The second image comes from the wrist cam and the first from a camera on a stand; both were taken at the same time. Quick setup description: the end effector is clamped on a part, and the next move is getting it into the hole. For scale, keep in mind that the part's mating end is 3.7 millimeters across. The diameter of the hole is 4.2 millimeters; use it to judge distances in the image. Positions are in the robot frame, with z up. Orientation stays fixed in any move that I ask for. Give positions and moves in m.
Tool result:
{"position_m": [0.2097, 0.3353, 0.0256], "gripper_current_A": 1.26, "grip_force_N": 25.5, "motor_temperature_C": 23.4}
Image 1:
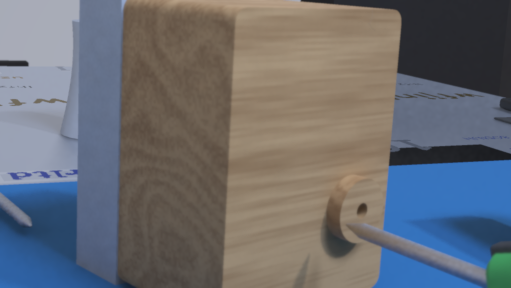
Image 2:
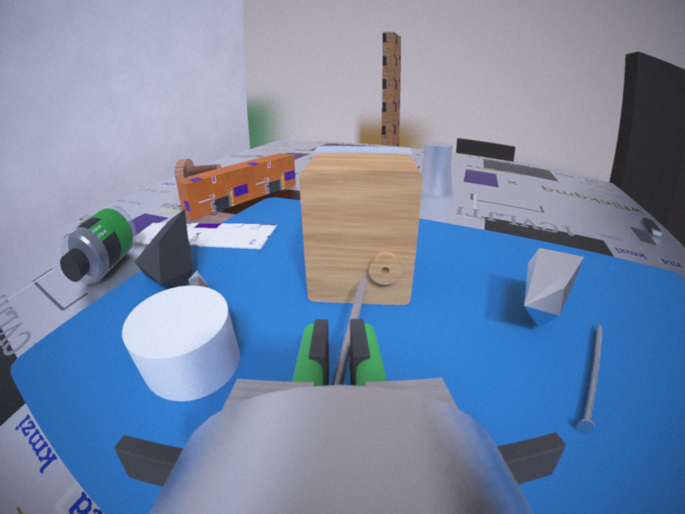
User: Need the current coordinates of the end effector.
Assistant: [0.2097, 0.3353, 0.0256]
